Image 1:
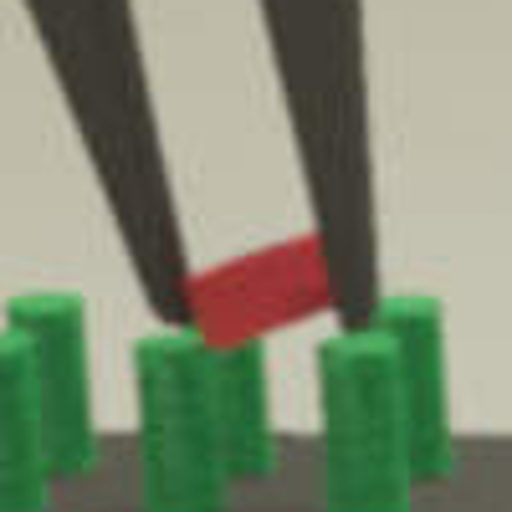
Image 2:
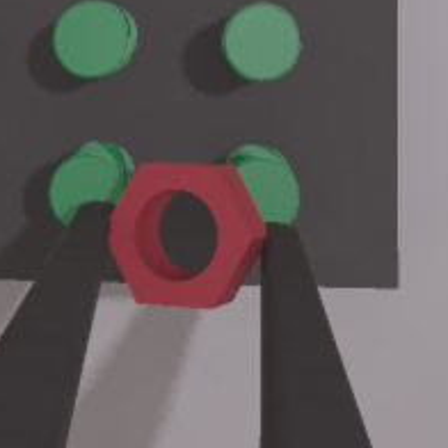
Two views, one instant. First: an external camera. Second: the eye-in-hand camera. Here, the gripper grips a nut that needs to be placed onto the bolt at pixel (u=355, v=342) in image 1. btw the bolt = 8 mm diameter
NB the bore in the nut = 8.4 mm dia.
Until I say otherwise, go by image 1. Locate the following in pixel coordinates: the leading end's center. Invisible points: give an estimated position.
(279, 325)

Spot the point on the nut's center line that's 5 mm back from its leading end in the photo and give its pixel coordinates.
(260, 273)

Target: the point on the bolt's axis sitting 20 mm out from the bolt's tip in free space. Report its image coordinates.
(340, 127)

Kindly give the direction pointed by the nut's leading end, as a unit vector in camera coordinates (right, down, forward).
[0.32, 0.93, 0.18]

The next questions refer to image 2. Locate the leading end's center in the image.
(198, 230)

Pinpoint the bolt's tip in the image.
(260, 197)

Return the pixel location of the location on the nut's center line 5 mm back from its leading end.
(182, 233)

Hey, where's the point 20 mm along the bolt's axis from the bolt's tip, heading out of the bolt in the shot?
(269, 227)

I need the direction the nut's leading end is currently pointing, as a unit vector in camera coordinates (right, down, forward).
[0.33, 0.18, 0.92]

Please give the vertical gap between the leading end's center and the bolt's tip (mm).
2 mm

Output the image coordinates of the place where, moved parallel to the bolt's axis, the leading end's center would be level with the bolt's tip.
(198, 227)

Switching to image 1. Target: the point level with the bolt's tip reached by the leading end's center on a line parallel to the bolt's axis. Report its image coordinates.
(281, 350)

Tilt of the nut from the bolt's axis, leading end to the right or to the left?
right

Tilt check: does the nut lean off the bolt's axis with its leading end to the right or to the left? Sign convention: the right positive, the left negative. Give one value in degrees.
15.8

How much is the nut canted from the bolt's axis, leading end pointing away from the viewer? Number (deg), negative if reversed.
-9.7

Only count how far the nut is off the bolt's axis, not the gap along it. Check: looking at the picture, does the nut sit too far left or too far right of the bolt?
Too far left

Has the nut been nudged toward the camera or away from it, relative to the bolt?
Toward it

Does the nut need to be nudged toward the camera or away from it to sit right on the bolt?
Away from it
